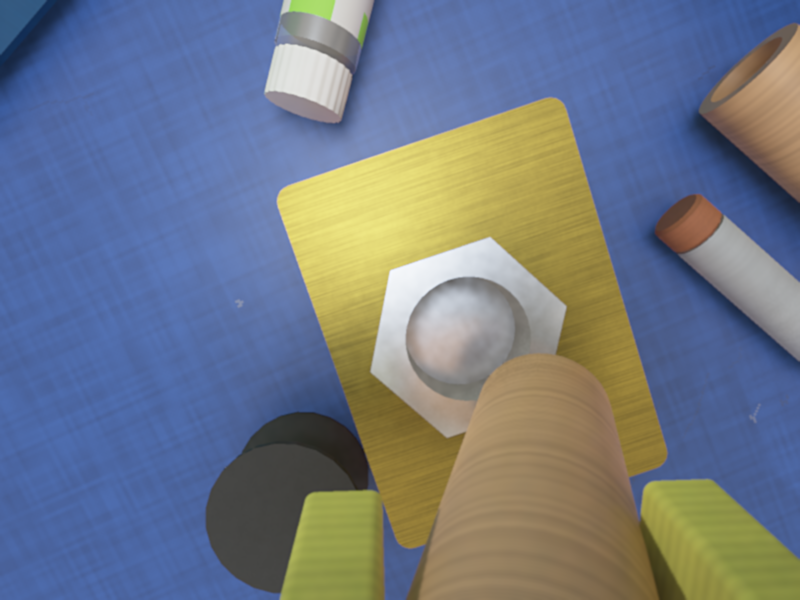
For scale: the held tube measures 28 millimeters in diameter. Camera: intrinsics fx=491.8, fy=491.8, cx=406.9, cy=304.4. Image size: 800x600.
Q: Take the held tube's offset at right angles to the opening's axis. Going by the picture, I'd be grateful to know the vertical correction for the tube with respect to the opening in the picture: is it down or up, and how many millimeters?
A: Up, 15.2 mm
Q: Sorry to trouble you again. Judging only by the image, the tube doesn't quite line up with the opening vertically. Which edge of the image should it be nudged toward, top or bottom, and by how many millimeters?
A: Top, 15.2 mm
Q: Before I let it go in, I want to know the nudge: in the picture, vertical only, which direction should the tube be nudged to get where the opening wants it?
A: Up
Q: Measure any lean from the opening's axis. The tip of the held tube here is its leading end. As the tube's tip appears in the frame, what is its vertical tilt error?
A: Tip tilted up
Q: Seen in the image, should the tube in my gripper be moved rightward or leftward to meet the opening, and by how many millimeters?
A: Leftward, 15.2 mm
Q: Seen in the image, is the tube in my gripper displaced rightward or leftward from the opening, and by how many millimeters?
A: Rightward, 15.2 mm
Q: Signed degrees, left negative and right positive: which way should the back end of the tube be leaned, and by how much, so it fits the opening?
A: +17°
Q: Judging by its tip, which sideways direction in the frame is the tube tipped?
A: Right
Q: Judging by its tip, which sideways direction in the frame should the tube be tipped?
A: Left
